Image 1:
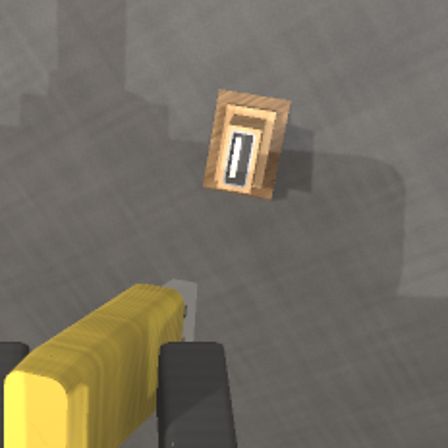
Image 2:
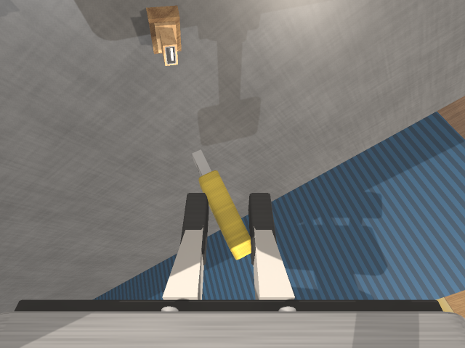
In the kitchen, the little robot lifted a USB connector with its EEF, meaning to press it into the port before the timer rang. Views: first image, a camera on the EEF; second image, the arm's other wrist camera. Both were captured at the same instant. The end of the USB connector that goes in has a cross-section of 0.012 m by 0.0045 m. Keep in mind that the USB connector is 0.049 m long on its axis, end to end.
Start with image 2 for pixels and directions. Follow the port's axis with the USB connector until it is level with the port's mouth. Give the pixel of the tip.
(169, 43)

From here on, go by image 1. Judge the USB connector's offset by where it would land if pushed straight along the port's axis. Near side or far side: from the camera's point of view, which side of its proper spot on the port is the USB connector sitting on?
Far side

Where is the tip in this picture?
(182, 315)

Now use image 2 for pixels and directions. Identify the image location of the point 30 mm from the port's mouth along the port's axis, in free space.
(180, 96)

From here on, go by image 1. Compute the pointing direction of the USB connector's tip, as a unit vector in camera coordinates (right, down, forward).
[0.44, -0.24, 0.87]

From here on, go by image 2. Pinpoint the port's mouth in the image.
(170, 55)

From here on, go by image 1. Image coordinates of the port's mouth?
(238, 159)

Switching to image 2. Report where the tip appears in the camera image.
(197, 155)

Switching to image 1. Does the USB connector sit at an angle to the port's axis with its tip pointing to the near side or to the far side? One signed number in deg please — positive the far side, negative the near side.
+1

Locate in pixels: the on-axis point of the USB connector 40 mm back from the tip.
(70, 406)

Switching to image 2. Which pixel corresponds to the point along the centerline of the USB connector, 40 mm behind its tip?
(235, 235)

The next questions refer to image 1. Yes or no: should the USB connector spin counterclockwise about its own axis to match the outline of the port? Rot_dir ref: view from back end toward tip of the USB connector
No

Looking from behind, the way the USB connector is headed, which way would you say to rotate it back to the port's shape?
Clockwise.

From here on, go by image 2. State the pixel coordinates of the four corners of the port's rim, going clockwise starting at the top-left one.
(165, 47), (174, 46), (175, 62), (167, 63)

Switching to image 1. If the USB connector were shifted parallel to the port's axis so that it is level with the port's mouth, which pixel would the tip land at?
(232, 196)

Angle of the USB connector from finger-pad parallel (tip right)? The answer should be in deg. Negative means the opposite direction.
+26

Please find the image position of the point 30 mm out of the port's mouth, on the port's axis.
(222, 194)

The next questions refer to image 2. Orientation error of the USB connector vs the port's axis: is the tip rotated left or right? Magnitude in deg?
Left, 11°

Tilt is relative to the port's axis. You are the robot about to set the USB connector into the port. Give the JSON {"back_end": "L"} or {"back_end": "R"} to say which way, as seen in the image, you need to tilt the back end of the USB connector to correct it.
{"back_end": "L"}

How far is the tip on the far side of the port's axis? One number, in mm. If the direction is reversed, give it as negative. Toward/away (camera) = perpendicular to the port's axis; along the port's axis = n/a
-9

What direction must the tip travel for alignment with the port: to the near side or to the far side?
Far side
